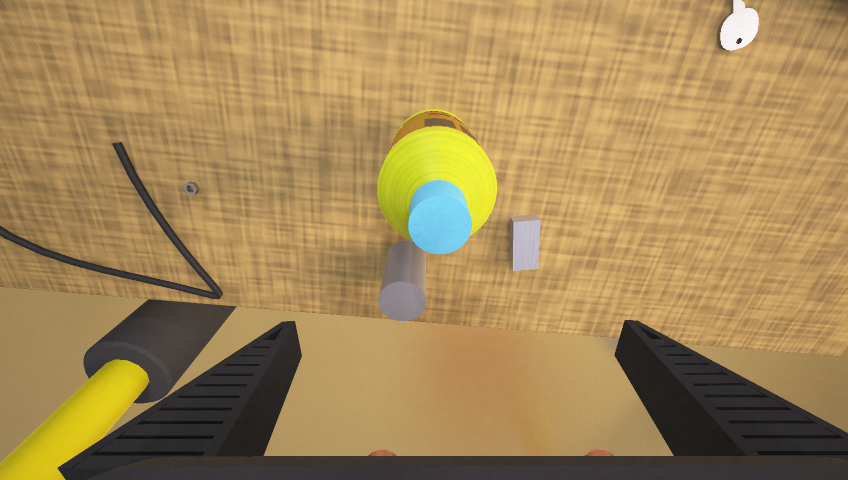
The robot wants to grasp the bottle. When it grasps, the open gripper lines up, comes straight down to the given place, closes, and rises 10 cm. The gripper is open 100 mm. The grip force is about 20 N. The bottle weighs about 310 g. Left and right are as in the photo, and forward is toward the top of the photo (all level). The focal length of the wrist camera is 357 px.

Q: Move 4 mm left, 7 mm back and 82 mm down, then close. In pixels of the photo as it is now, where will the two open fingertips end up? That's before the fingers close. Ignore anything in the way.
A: (343, 243) and (532, 242)

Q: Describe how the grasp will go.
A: It slips out as the fingers close.
